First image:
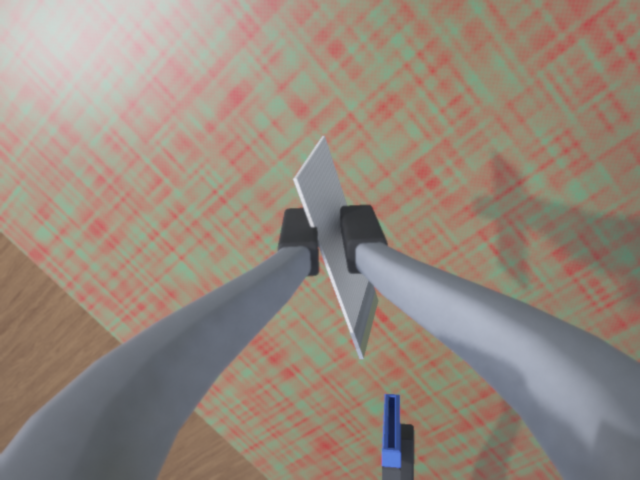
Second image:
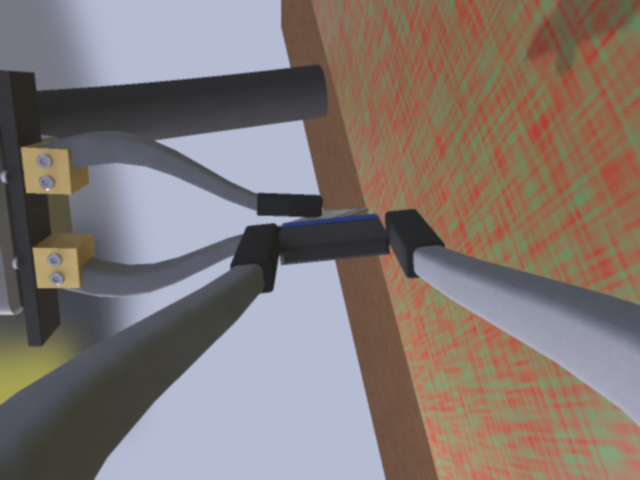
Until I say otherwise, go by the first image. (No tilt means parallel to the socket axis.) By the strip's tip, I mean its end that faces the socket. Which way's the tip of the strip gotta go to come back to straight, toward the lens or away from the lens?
Toward
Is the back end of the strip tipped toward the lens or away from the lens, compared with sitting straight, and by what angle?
Toward the lens, 18°
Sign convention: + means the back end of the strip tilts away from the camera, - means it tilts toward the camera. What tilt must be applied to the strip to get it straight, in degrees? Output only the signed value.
+18
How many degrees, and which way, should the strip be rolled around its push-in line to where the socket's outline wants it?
10° counterclockwise.
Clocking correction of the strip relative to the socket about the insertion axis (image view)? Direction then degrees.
CCW 10 deg
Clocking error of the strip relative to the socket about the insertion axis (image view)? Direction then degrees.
CW 10 deg
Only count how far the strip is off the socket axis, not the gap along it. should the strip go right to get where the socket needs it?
yes
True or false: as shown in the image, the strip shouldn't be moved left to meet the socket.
True
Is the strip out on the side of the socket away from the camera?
Yes
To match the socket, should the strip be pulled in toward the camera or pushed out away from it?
Pulled in
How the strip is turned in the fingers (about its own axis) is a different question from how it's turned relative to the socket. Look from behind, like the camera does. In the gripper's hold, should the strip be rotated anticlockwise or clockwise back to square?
It should be rotated anticlockwise by 17 degrees.
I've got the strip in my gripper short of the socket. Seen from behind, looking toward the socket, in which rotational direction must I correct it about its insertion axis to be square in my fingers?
Counter-clockwise
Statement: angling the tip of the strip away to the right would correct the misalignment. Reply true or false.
false
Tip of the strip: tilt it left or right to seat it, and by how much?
Left by 14°
